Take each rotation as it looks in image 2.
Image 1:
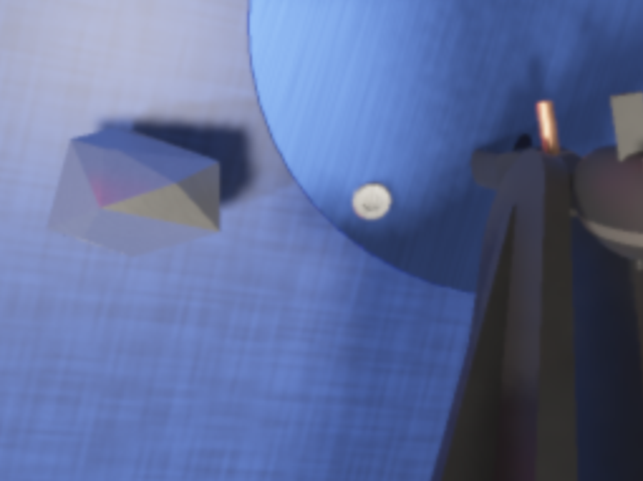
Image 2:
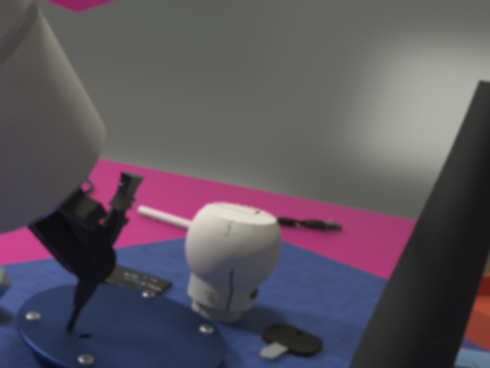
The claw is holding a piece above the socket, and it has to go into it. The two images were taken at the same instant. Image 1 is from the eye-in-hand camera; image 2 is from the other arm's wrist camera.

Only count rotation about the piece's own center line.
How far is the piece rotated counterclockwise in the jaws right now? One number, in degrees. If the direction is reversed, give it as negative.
+28

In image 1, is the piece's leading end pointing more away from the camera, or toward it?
away

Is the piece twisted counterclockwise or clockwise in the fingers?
counterclockwise
